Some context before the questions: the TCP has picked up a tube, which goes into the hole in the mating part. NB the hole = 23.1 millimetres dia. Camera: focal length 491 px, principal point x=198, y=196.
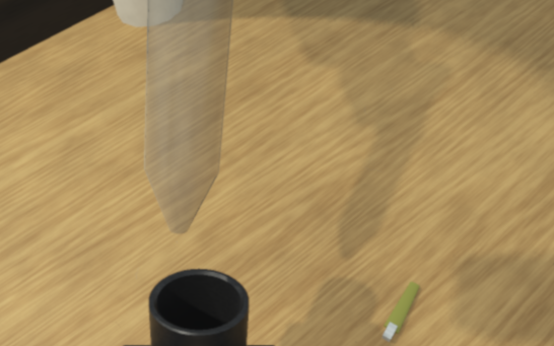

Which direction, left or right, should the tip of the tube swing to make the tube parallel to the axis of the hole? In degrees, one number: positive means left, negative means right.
-4
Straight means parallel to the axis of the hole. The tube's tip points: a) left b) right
a
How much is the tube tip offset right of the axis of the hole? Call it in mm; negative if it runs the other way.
-5.3
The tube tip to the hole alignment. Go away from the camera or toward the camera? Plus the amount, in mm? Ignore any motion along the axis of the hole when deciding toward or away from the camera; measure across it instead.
Toward, 7.7 mm
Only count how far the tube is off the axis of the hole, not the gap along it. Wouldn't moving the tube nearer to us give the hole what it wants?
Yes
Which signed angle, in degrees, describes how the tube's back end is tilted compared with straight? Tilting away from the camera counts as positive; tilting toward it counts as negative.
+6°
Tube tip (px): x=178, y=229
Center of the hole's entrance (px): x=198, y=298
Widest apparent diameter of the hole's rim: 85 px
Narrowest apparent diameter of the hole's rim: 55 px
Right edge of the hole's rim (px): x=241, y=297
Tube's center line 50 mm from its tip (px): x=188, y=35
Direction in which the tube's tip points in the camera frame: [-0.06, 0.93, 0.37]
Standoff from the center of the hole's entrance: 17.1 mm
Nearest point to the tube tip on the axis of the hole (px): x=198, y=245
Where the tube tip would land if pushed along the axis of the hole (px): x=179, y=280
